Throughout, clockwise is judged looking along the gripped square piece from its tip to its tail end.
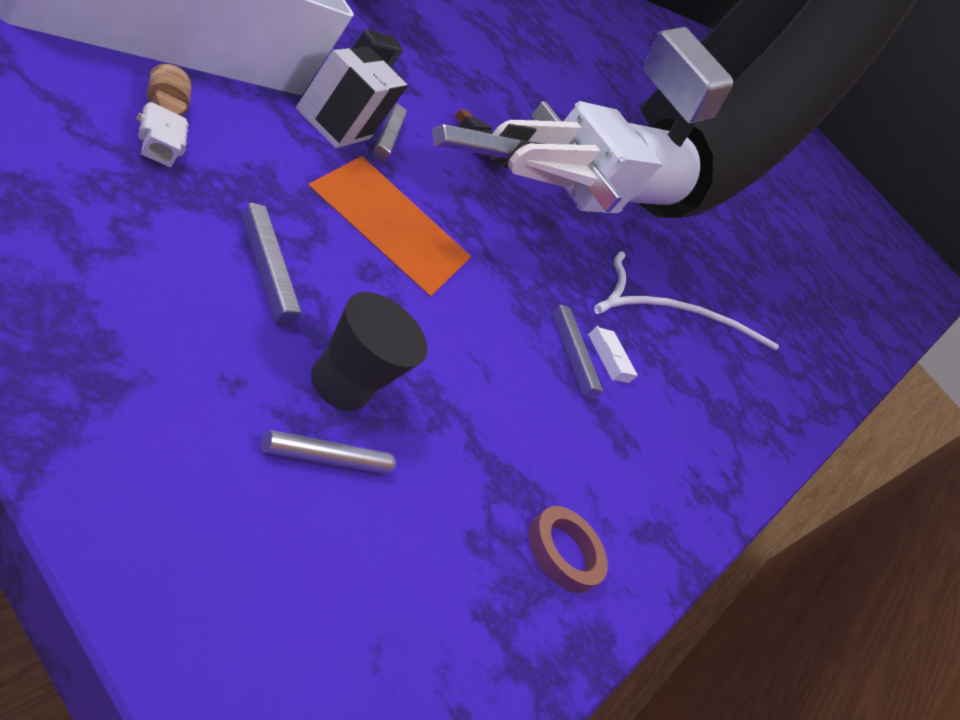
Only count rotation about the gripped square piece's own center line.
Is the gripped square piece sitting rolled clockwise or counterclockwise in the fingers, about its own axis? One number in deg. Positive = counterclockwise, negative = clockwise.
-31
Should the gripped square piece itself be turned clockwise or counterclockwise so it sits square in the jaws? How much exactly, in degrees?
counterclockwise, 31 degrees
